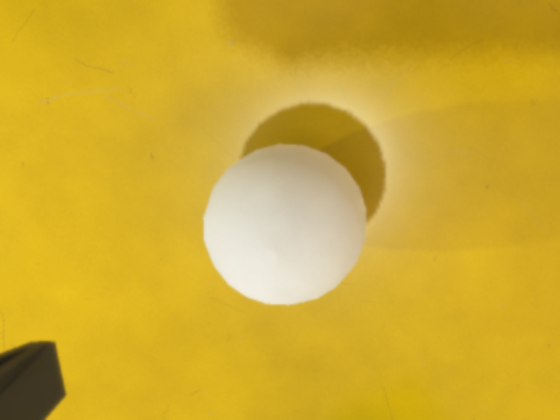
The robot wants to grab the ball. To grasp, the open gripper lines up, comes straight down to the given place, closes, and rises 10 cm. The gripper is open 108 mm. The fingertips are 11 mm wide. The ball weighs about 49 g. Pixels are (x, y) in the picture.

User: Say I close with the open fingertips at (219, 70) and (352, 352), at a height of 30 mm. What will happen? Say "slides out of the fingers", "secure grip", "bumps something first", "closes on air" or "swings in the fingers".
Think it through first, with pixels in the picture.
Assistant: Way in: clear.
The fingers overlap it by 24 mm from their tips.
Width at the pads: 53 mm
Once gripped, the pads press on it about 10° from head-on.
Weight: about 49 g
Center of mass: (287, 223), 2 mm horizontally from the middle of where it's gripped
The pads can hold that.
Answer: secure grip
